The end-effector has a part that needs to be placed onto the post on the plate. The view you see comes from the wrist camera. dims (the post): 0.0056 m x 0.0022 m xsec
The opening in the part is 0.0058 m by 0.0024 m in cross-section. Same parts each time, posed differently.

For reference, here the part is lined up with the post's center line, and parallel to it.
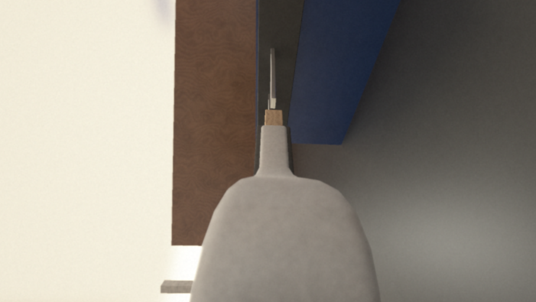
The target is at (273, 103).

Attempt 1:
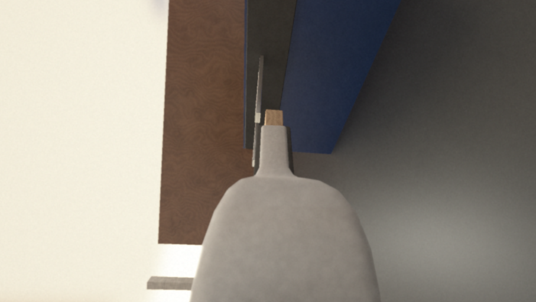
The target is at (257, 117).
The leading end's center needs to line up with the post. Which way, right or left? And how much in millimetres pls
left, 6.7 mm
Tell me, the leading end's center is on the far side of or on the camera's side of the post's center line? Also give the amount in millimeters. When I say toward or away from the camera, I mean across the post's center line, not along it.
camera's side, 1.0 mm
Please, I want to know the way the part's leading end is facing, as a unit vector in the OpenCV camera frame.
[0.00, -0.74, 0.68]

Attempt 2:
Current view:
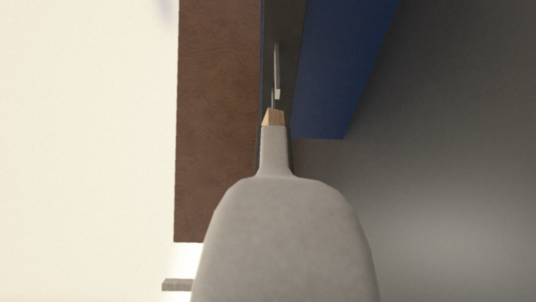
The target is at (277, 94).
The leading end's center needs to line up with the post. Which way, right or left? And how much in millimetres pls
right, 2.3 mm
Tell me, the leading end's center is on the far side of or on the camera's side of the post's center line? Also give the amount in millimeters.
camera's side, 0.1 mm
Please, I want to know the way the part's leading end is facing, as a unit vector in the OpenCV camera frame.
[-0.02, -0.76, 0.65]

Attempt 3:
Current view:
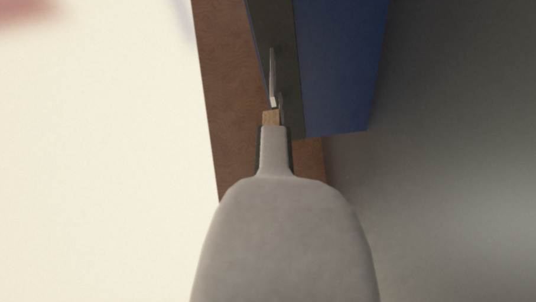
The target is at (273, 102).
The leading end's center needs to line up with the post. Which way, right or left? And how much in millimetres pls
0.0 mm
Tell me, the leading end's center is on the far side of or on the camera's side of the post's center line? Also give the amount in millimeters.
0.0 mm
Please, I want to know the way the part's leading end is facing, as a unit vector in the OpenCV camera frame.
[0.00, -0.74, 0.68]

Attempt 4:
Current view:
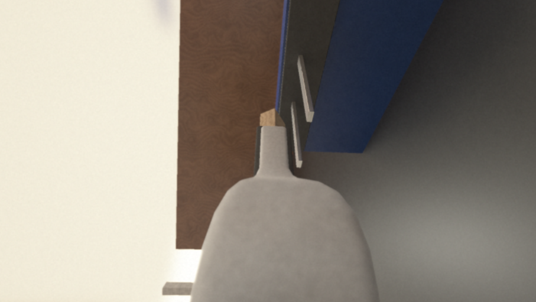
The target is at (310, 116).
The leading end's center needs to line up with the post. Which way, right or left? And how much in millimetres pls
right, 15.8 mm
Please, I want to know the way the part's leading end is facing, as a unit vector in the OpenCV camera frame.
[0.00, -0.74, 0.68]

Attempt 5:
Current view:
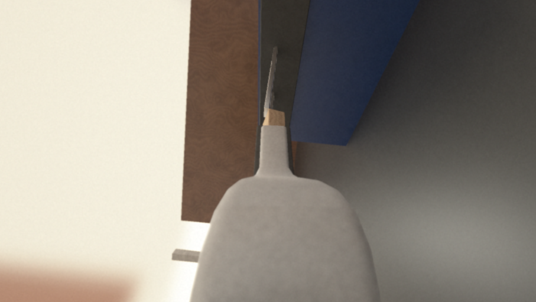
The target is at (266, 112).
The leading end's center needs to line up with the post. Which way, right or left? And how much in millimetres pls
left, 3.2 mm
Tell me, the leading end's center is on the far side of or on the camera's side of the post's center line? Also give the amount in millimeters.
camera's side, 0.7 mm
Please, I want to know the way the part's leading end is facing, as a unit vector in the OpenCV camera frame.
[0.00, -0.74, 0.68]

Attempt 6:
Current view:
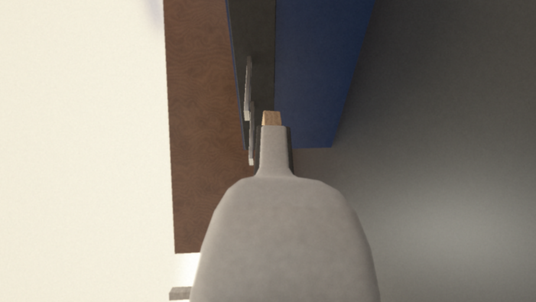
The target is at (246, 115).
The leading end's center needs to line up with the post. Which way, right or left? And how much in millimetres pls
left, 10.2 mm
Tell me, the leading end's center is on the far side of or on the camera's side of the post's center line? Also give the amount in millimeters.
camera's side, 1.1 mm
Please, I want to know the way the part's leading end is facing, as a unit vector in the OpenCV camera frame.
[-0.06, -0.72, 0.70]

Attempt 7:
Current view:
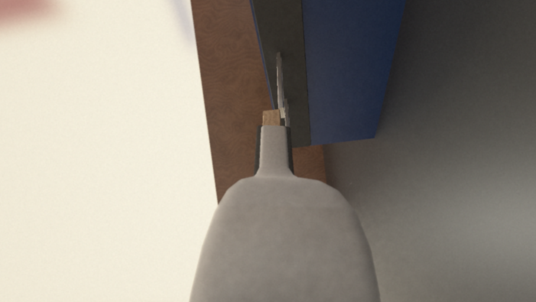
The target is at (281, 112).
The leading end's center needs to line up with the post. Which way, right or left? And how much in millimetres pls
right, 3.8 mm
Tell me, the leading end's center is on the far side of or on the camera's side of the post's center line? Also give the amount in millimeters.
far side, 1.5 mm
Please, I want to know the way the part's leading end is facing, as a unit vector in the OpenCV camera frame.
[0.00, -0.74, 0.68]
